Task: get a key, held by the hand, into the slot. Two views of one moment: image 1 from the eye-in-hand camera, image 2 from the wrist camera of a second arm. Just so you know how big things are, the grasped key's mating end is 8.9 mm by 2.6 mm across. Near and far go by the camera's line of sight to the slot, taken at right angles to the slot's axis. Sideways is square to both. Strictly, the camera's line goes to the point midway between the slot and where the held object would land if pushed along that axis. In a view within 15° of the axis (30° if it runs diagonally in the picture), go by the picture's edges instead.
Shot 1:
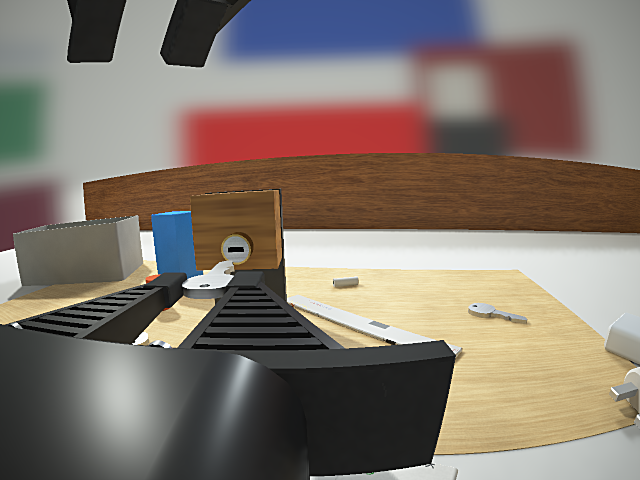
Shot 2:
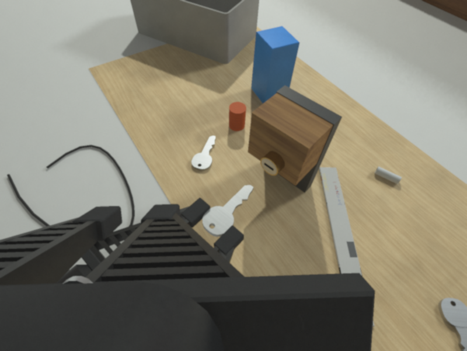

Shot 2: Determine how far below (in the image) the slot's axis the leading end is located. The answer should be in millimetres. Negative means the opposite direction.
2.5

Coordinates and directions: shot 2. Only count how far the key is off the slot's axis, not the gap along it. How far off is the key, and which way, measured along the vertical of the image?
2.5 mm toward the bottom

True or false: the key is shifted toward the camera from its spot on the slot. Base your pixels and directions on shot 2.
False

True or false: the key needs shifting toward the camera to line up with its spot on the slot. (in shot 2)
True

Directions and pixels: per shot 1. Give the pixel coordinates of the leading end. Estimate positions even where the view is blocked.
(229, 263)

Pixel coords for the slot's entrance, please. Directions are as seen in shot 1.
(235, 249)

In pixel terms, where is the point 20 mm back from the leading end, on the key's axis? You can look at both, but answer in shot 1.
(220, 273)

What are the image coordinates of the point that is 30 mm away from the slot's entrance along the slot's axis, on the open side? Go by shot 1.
(221, 262)

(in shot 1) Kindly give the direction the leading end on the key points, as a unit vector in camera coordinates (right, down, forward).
[-0.04, -0.17, 0.99]

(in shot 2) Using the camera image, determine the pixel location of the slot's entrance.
(268, 166)

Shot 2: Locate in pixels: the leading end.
(251, 187)

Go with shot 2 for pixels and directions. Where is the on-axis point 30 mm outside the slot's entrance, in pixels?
(243, 190)

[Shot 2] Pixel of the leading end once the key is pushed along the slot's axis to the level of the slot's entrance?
(270, 169)

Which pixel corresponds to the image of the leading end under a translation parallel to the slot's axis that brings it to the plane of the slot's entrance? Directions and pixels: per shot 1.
(239, 253)

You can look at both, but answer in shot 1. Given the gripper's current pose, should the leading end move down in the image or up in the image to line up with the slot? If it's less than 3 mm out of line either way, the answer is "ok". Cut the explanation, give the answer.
ok

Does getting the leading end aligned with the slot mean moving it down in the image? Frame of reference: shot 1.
No
